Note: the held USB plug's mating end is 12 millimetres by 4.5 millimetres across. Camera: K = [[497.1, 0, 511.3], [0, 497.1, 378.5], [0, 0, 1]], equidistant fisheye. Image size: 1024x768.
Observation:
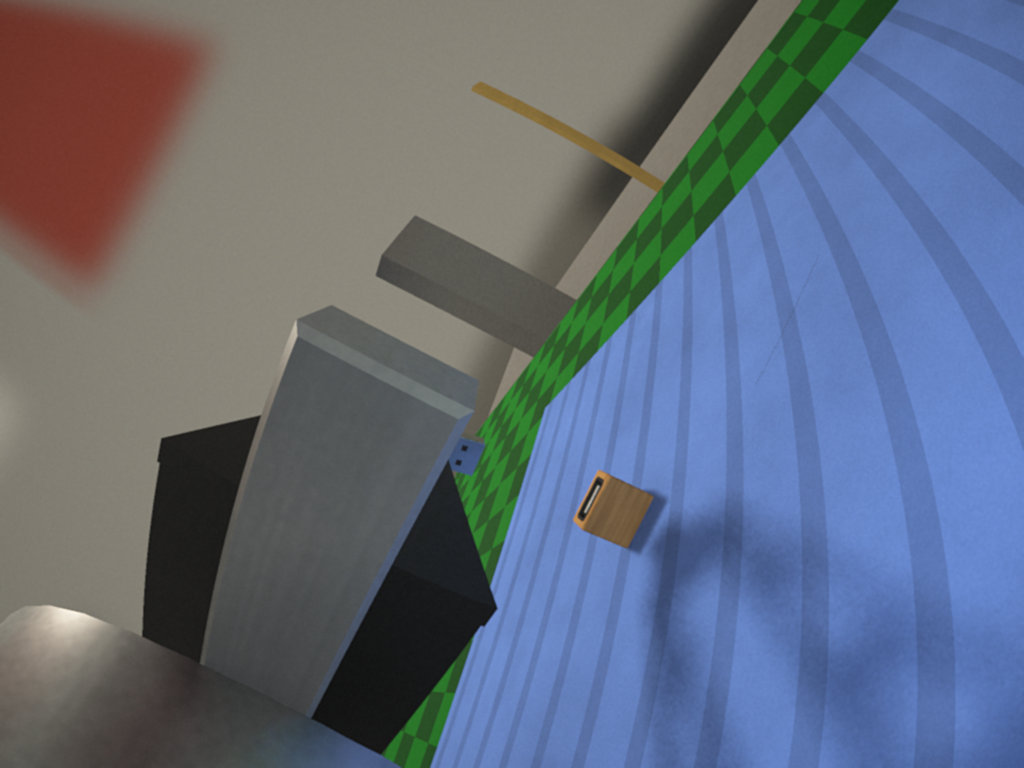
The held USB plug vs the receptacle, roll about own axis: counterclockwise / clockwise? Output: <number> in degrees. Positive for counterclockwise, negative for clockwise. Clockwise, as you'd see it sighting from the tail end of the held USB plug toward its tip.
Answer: -17

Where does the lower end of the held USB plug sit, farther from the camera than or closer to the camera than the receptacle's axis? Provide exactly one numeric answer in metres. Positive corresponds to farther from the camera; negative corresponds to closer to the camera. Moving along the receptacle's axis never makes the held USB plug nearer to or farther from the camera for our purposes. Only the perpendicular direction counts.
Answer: +0.0093

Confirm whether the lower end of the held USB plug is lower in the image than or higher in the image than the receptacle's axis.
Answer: Lower

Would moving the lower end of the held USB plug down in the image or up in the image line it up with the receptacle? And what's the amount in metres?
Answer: 0.0031 m up

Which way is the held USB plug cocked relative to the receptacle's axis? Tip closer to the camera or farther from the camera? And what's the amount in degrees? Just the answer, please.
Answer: 6 degrees farther

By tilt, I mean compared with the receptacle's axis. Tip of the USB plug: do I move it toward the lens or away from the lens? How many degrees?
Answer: Toward the lens, 6°

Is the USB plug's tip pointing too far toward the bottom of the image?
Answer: No

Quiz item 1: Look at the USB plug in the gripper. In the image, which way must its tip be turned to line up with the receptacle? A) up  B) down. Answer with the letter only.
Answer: B

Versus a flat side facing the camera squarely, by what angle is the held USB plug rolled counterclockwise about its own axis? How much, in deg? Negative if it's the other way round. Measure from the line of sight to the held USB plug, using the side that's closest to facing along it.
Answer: -25
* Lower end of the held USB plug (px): (477, 457)
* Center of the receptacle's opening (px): (590, 498)
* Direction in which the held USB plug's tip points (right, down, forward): [0.91, 0.31, 0.27]
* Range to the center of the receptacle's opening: 15.9 cm
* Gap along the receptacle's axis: 0.0366 m
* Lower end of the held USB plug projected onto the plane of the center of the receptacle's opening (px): (576, 503)
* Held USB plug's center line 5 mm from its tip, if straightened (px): (463, 450)
